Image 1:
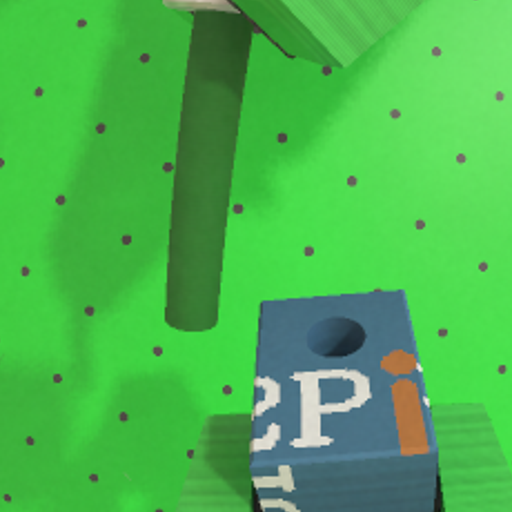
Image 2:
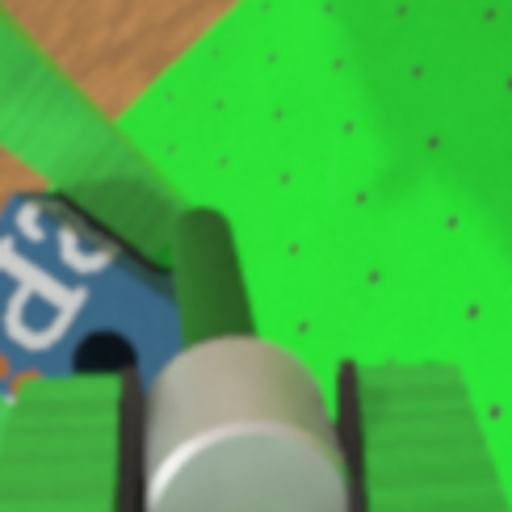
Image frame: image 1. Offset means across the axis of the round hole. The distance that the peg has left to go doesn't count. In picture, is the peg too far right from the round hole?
No
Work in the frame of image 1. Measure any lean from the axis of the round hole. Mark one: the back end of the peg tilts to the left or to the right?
right
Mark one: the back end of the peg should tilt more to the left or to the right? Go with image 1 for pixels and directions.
left
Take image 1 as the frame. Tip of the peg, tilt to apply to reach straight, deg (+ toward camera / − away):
-13°
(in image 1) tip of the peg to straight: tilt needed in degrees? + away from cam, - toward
+13°
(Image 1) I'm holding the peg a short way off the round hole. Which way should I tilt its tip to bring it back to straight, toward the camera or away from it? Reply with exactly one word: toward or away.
away
